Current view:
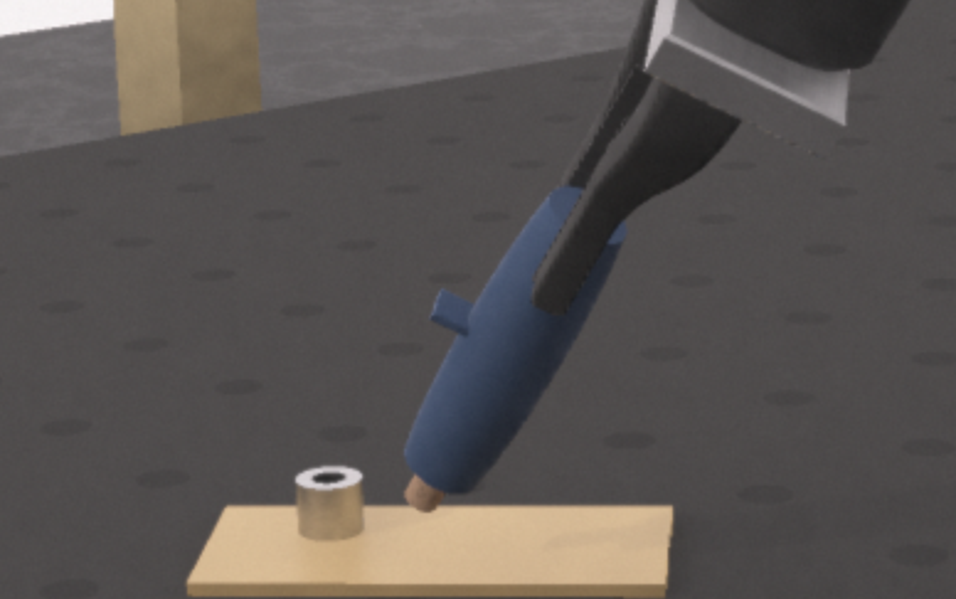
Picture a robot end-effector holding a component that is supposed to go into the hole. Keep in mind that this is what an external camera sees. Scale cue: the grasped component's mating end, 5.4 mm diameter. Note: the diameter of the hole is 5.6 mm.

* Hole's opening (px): [328, 477]
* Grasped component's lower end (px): [420, 500]
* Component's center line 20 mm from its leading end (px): [476, 405]
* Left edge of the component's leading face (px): [404, 495]
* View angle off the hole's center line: 71 degrees
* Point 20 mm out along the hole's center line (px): [322, 356]
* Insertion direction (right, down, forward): [0.04, 0.98, 0.18]
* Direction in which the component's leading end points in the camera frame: [-0.41, 0.78, 0.47]
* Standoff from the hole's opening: 0.003 m
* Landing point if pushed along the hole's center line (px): [421, 518]

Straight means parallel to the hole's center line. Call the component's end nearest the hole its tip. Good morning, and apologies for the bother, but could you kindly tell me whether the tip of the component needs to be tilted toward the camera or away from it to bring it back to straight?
Toward

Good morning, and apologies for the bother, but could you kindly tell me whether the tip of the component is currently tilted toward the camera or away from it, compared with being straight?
Away

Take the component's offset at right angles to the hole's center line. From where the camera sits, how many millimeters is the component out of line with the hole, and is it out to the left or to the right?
14 mm, to the right

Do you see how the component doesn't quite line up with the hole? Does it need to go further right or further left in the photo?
It needs to go further left.

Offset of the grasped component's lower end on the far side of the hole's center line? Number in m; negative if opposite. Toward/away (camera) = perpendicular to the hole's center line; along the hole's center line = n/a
-0.020
